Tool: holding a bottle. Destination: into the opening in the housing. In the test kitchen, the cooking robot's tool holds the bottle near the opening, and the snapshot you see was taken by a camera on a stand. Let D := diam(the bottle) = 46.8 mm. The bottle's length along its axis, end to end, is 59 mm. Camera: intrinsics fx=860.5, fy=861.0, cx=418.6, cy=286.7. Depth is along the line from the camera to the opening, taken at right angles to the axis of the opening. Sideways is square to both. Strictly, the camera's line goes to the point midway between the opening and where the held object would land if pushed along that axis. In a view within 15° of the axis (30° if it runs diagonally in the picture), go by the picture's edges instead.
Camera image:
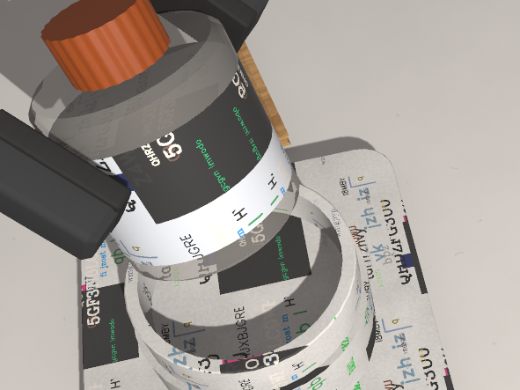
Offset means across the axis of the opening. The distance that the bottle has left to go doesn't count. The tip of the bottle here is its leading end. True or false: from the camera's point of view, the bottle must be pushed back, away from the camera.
False

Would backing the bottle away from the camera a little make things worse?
Yes

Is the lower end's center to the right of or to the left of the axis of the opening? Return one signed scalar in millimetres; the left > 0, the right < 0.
0.8

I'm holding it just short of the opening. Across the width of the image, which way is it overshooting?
To the left.

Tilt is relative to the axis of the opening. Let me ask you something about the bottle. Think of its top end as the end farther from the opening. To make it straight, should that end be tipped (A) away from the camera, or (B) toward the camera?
B

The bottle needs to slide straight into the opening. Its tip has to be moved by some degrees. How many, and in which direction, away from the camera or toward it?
20.5 degrees, away from the camera.

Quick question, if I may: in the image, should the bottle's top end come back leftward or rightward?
It should come back 6.4° rightward.

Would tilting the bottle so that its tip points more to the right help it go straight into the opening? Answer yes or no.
no
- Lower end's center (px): [217, 221]
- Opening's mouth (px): [239, 267]
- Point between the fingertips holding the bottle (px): [185, 121]
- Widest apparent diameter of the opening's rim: 209 px
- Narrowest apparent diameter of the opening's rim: 168 px
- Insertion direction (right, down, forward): [0.05, 0.52, 0.85]
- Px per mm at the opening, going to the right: 3.8
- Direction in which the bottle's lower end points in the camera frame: [0.30, 0.70, 0.64]
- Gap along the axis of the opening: 16.0 mm
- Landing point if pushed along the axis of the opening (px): [232, 256]
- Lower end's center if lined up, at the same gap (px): [225, 233]
